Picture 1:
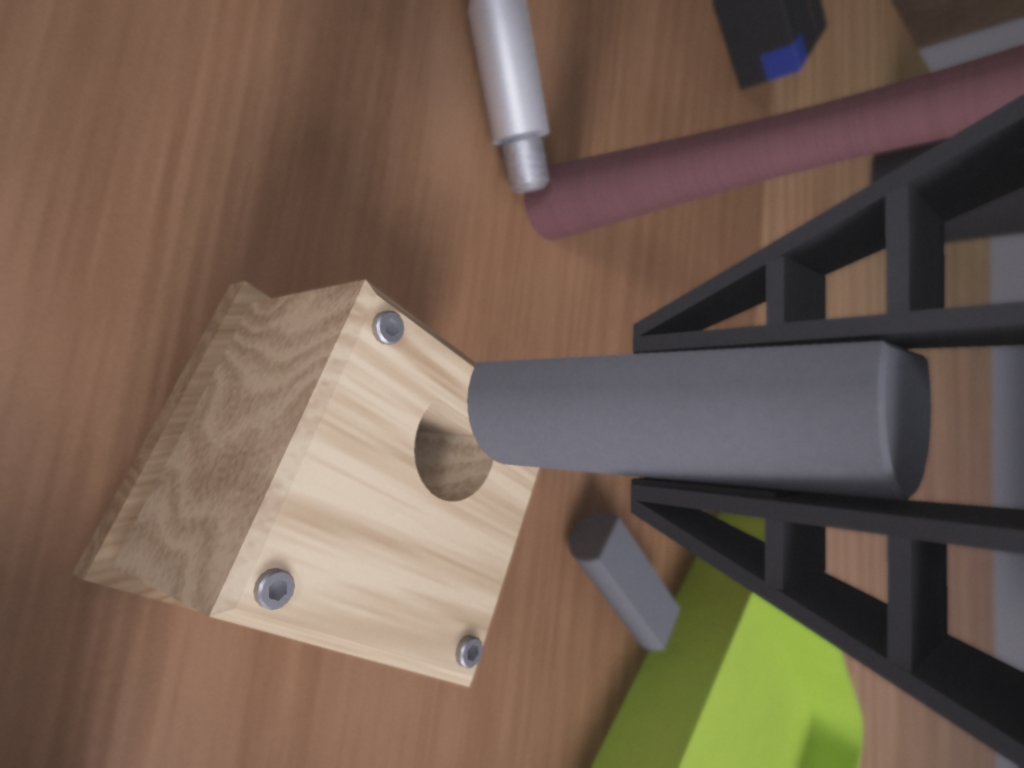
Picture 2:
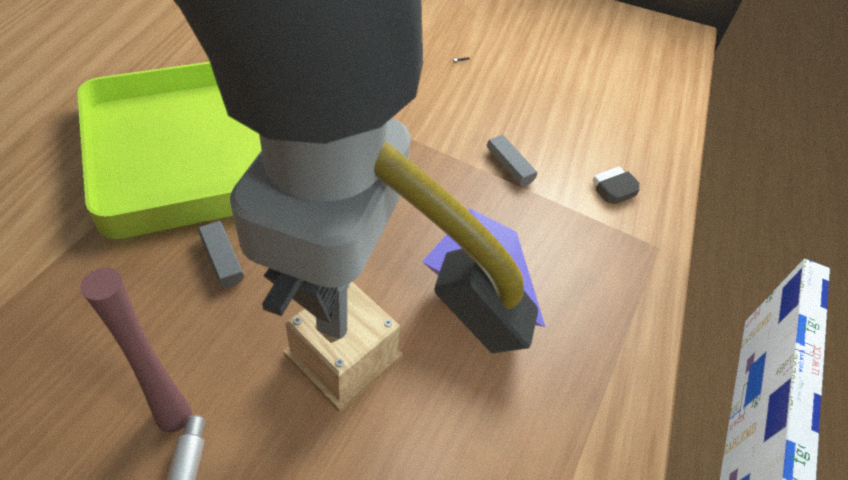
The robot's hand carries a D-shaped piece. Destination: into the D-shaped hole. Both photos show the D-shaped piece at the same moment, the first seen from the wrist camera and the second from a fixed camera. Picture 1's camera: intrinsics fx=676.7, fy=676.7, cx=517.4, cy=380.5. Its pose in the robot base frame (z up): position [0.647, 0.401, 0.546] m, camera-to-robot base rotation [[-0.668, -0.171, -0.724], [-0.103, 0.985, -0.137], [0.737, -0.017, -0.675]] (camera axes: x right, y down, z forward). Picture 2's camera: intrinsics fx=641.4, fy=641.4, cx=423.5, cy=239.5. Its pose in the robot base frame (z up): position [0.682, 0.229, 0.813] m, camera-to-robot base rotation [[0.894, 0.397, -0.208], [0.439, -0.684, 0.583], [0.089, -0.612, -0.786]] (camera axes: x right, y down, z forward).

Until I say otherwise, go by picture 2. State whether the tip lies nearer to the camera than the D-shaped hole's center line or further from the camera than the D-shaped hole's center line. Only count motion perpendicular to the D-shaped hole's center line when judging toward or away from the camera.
nearer
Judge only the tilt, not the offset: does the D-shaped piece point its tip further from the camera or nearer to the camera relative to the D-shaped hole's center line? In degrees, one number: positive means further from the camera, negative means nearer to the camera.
0
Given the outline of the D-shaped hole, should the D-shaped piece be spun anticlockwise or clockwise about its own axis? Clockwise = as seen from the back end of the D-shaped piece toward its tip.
clockwise
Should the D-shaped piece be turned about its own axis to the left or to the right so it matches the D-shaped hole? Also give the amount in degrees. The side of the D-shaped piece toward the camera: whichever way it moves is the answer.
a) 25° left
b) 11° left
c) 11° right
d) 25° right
a
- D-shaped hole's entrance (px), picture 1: (457, 446)
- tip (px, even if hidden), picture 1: (510, 401)
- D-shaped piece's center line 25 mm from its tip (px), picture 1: (663, 402)
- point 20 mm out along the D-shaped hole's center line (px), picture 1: (548, 452)
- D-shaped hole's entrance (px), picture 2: (328, 330)
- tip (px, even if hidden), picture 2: (332, 328)
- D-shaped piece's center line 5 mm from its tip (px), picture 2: (332, 324)
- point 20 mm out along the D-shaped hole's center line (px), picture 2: (327, 313)
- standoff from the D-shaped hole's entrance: 18 mm
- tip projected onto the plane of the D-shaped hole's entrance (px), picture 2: (332, 343)
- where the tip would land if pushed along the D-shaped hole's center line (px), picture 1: (430, 401)
